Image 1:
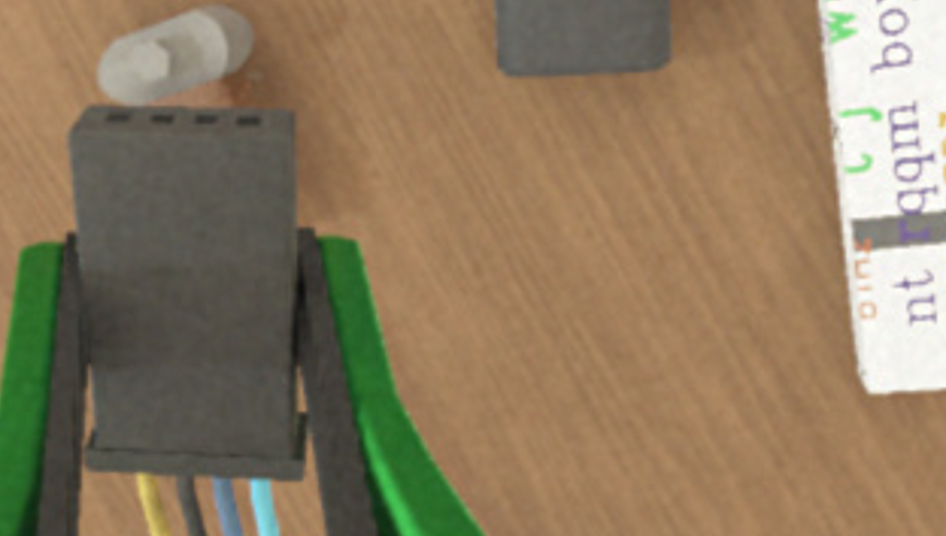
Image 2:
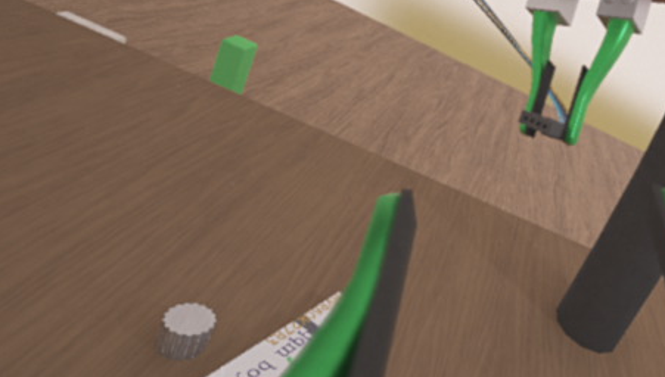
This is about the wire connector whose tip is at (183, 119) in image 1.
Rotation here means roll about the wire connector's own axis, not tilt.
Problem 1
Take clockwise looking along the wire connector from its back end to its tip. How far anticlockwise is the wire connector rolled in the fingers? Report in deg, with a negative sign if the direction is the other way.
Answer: 11.5
